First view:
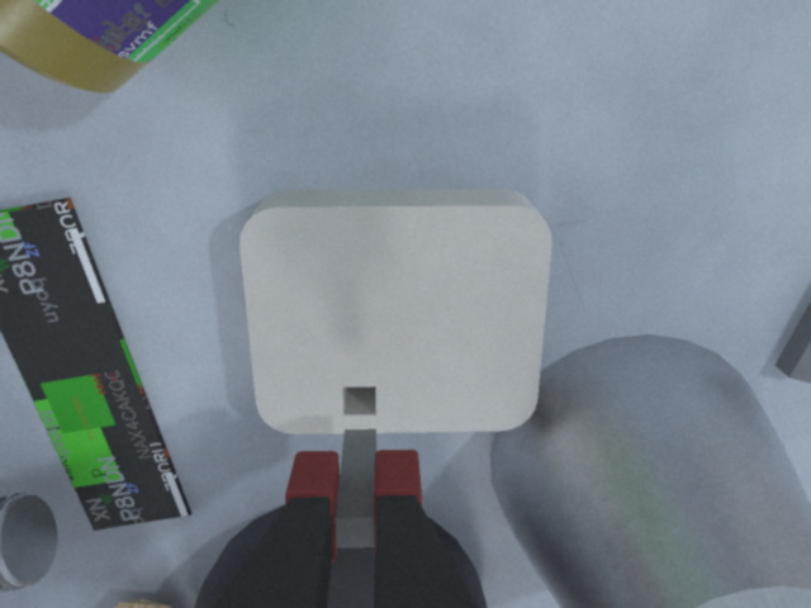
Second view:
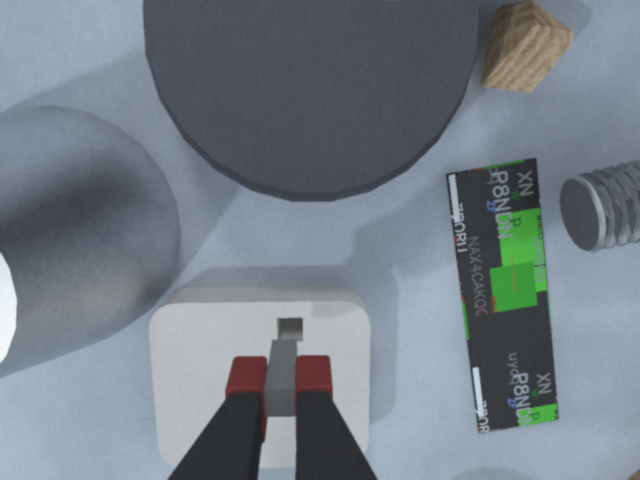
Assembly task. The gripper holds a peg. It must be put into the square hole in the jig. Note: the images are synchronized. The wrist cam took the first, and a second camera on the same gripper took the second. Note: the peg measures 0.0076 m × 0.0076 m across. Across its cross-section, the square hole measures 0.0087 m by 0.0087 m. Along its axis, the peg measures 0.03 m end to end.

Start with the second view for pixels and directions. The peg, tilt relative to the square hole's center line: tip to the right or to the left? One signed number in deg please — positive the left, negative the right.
0
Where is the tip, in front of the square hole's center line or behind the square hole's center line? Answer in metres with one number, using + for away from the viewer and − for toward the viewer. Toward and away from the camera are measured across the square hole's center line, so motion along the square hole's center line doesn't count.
0.000
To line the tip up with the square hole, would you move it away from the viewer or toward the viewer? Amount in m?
0.000 m
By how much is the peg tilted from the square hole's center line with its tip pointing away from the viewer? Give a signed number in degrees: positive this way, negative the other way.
0
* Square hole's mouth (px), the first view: [359, 401]
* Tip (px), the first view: [360, 442]
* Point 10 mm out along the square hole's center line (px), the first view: [357, 422]
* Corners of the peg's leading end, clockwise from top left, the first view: [344, 429], [376, 428], [376, 455], [345, 455]
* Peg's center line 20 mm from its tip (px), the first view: [357, 497]
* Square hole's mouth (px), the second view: [290, 329]
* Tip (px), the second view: [284, 350]
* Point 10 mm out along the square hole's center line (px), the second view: [289, 341]
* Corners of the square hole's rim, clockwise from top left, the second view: [277, 318], [302, 317], [303, 341], [277, 342]
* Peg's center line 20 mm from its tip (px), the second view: [281, 382]
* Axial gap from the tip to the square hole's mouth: 0.018 m
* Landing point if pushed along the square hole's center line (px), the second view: [287, 328]
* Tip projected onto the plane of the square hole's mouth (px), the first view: [363, 403]
